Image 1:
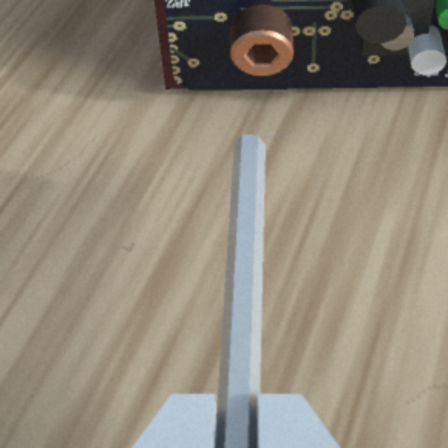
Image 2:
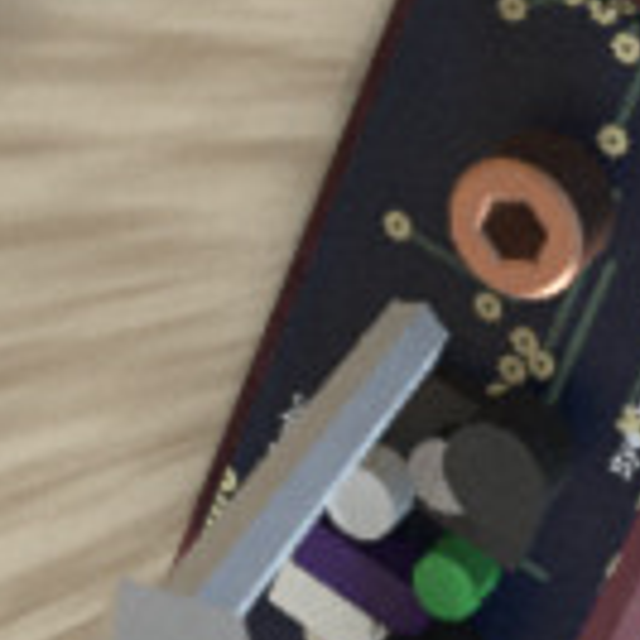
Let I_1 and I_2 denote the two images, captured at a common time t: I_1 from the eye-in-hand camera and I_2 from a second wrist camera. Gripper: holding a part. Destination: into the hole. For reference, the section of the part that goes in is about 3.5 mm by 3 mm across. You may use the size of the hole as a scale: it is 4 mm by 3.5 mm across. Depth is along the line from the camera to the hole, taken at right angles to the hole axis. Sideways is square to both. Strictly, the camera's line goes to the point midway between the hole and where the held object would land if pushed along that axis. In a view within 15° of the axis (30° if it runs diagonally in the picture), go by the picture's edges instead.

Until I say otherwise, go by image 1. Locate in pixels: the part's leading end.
(249,143)
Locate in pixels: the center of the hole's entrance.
(262,55)
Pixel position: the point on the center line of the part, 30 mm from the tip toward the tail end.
(238,394)
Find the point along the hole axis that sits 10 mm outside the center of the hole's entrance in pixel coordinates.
(263,115)
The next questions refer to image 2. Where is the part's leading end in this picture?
(414,329)
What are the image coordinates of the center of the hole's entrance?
(511,231)
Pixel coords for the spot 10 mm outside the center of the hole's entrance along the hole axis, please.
(431,303)
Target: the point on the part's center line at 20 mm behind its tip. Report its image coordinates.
(255,532)
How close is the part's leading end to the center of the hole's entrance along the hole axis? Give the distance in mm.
15 mm
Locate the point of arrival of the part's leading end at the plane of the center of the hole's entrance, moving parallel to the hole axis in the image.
(536,218)
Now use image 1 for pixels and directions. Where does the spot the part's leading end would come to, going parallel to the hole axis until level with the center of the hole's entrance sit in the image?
(249,50)
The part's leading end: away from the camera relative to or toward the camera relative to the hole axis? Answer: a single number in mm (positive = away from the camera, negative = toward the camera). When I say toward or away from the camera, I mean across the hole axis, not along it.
-1
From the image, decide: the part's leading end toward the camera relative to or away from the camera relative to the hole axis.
toward
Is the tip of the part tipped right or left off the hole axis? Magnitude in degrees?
right, 1.9 degrees
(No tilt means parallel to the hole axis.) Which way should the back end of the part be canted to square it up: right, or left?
It should be canted right.
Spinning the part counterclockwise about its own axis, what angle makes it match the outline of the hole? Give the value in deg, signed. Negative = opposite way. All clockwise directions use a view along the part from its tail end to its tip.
2.0
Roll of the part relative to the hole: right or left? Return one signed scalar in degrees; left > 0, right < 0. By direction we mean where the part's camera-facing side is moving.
-2.0
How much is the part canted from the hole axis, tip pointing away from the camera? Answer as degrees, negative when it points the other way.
6.0
